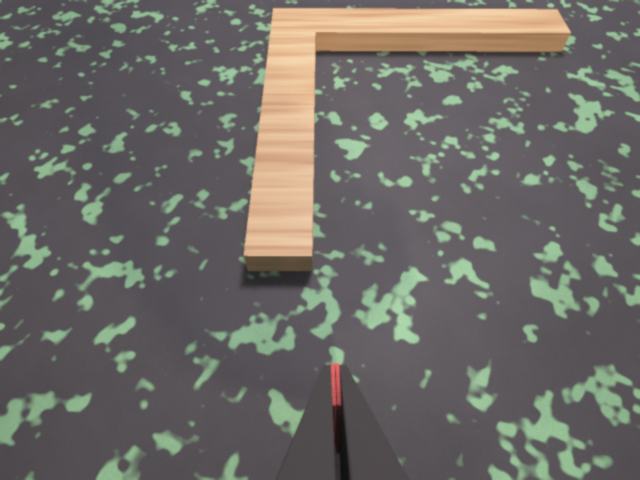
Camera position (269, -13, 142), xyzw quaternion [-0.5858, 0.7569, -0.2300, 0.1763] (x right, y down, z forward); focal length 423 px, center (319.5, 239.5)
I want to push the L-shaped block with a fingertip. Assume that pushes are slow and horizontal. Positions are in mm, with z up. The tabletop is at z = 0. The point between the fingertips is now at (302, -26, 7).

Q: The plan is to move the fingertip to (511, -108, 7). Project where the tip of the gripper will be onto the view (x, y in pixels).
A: (372, 9)

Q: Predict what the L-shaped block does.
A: It slides along with almost no turn.
